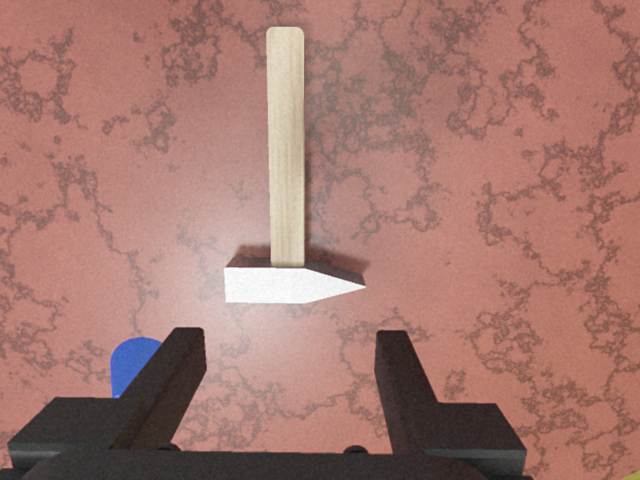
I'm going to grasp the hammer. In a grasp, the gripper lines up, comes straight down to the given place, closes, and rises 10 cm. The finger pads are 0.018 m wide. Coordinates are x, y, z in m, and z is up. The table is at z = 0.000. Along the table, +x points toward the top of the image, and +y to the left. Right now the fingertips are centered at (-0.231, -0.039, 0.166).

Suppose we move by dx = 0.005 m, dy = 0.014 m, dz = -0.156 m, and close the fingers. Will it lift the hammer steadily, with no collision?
Yes

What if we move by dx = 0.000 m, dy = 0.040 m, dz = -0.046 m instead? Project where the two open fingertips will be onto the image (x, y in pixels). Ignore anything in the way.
(151, 296) and (277, 298)

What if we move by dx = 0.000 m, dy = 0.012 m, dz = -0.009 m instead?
(182, 336) and (340, 338)

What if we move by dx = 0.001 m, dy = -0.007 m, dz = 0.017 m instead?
(213, 374) and (405, 377)

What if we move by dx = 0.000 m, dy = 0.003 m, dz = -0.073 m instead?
(241, 277) and (351, 279)

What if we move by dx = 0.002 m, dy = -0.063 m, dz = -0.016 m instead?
(375, 324) and (526, 326)

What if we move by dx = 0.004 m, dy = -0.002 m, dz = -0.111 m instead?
(261, 251) and (354, 252)

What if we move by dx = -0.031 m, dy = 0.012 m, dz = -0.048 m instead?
(217, 352) and (336, 354)

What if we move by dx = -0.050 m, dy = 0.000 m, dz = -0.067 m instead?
(249, 364) and (354, 366)
